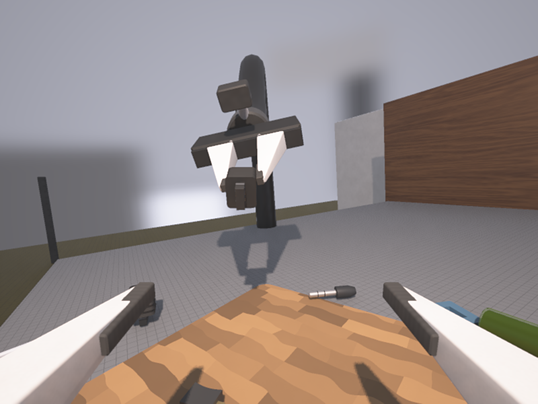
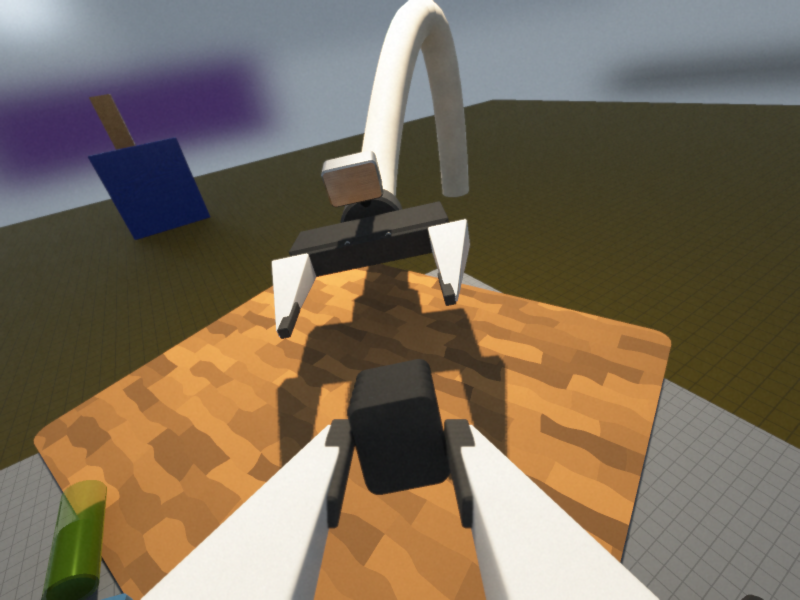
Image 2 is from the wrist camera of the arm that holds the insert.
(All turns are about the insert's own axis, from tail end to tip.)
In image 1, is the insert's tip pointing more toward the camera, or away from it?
Toward
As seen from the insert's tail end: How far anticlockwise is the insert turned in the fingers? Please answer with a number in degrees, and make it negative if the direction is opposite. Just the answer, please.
12
